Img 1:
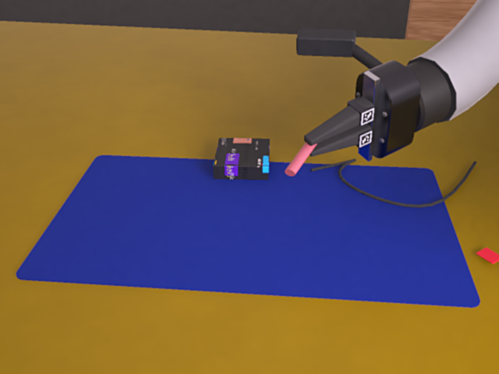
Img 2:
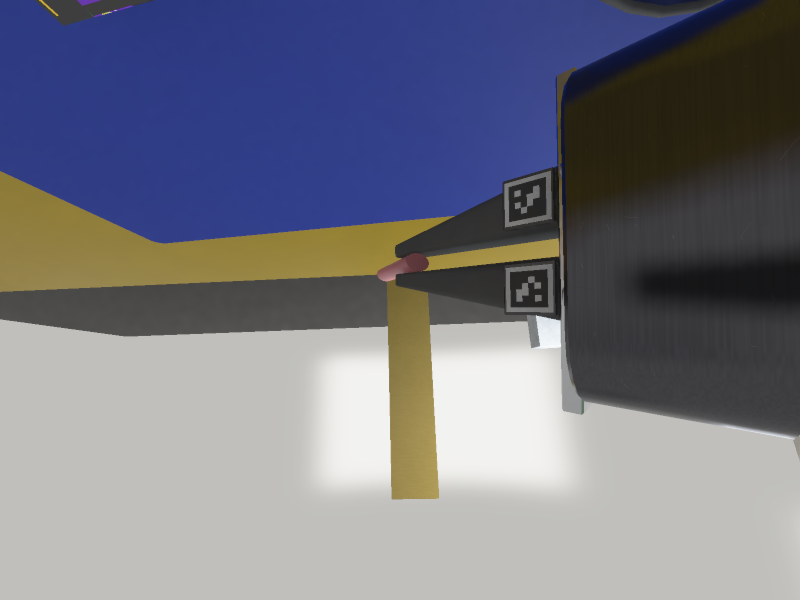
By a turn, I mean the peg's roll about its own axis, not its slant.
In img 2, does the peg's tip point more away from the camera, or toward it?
Away
